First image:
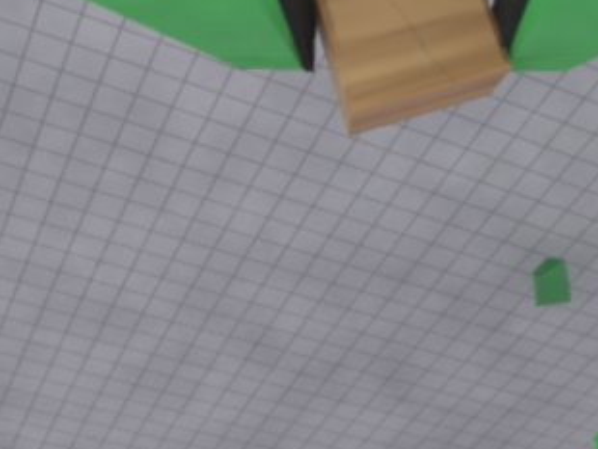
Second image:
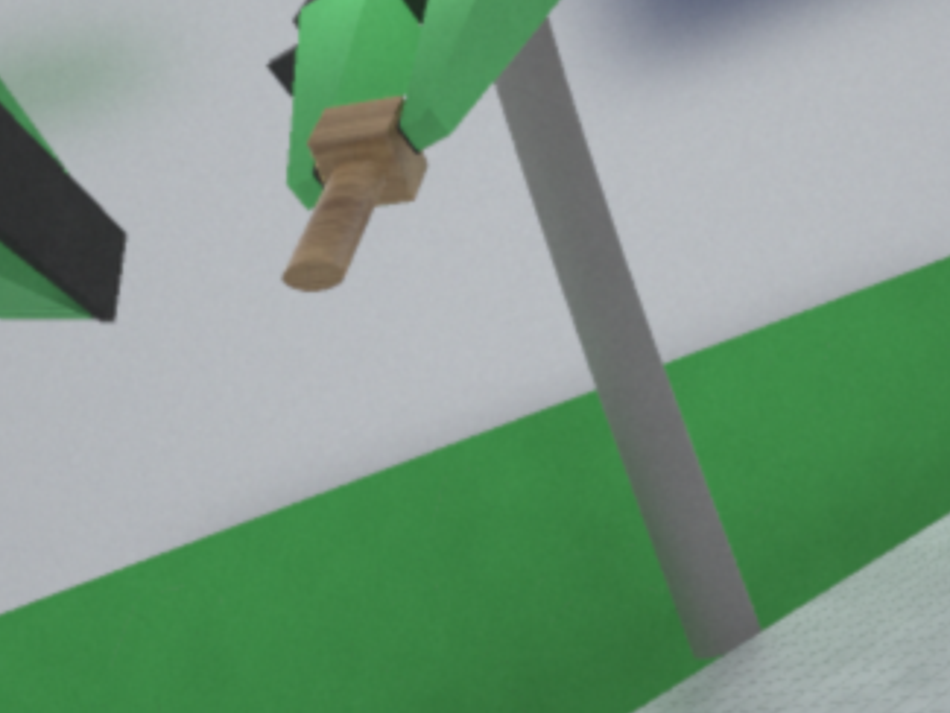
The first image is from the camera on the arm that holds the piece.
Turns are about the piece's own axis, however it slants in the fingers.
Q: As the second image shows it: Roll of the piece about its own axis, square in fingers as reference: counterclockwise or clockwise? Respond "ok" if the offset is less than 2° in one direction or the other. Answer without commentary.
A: clockwise
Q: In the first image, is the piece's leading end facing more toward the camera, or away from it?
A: away
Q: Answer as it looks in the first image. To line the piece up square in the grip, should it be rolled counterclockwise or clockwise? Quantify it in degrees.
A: clockwise, 18°
